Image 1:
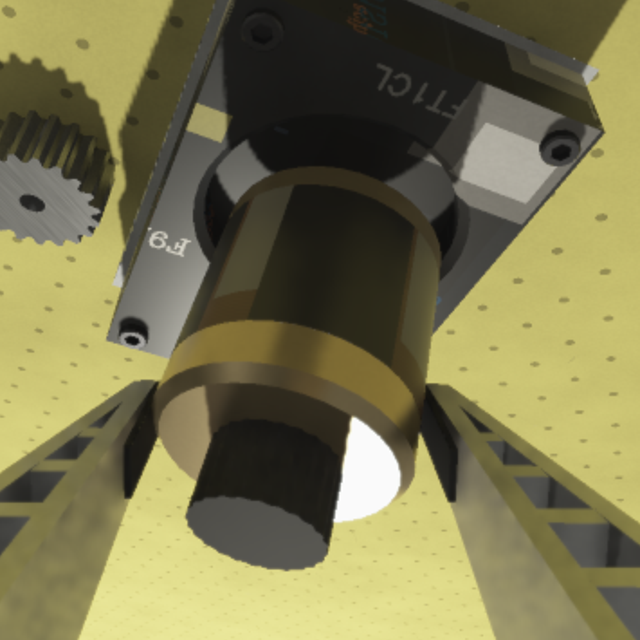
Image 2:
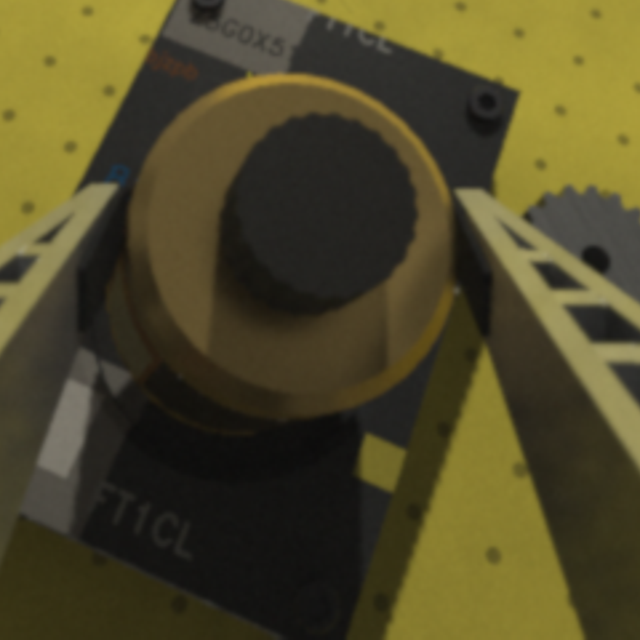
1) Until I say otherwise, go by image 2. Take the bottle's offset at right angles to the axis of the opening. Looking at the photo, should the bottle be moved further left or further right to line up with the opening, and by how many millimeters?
Further right, 0.9 mm

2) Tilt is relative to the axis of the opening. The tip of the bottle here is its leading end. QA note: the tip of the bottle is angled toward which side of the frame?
Left

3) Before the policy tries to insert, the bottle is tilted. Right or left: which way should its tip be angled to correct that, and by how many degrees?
Right, 9 degrees
